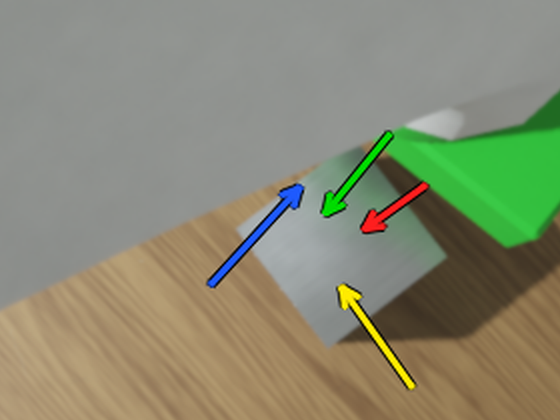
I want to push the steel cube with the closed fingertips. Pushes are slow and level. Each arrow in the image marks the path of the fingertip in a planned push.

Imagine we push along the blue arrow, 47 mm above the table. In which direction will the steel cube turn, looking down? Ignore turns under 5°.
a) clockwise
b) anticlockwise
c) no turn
a
